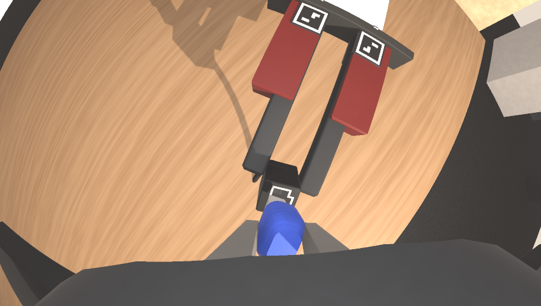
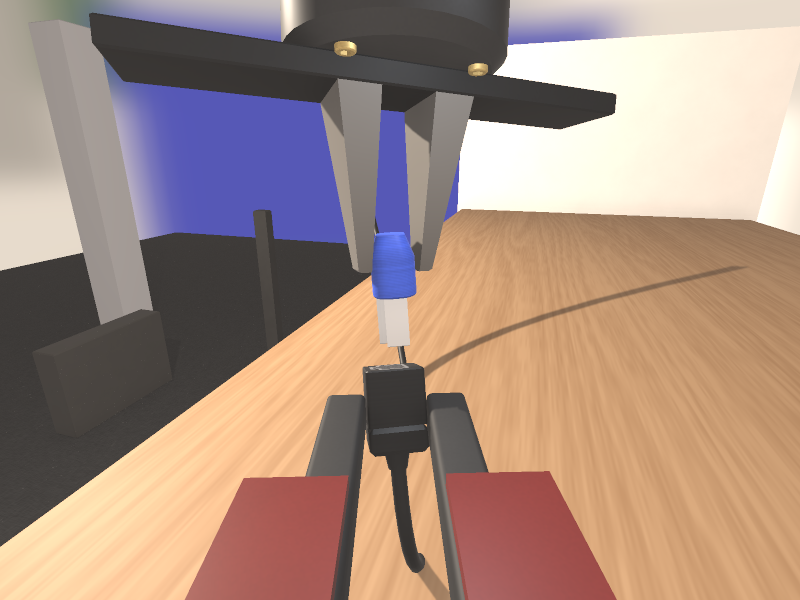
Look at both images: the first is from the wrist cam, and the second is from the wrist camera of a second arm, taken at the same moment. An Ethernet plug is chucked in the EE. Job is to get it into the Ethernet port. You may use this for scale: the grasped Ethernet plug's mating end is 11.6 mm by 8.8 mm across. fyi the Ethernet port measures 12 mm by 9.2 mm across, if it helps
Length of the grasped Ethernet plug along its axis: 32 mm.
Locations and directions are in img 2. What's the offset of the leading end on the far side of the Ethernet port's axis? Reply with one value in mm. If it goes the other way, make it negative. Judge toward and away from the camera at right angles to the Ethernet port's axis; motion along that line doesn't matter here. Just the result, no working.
0.2
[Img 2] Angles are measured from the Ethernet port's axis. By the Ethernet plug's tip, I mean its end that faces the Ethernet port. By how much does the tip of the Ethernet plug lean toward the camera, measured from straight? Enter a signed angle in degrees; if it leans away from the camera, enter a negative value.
-18°
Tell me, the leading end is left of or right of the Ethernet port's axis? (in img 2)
right
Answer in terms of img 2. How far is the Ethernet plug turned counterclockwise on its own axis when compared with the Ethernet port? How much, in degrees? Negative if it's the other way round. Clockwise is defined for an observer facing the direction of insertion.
-6
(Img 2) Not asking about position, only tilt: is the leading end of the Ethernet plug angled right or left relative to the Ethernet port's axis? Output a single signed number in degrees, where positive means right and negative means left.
1
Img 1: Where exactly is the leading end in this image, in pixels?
(272, 209)
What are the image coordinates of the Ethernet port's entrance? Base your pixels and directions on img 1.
(277, 200)
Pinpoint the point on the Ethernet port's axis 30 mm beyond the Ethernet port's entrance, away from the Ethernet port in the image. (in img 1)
(277, 249)
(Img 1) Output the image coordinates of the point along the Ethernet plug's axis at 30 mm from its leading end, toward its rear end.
(282, 245)
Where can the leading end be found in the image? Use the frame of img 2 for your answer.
(398, 340)
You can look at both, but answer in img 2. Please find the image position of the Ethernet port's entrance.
(391, 366)
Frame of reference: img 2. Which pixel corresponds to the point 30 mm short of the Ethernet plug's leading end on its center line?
(390, 241)
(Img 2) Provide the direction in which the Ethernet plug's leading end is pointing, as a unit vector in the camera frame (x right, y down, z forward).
[0.07, 0.97, 0.25]
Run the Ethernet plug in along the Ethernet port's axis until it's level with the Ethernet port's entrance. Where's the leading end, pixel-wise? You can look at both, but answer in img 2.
(399, 366)
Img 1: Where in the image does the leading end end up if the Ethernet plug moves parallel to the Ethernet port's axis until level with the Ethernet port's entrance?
(272, 198)
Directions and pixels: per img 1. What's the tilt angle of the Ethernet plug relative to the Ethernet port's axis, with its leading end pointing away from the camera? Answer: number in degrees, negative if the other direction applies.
16
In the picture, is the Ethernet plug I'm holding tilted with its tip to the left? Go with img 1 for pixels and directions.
Yes
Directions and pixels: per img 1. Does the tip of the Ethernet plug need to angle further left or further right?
Further right
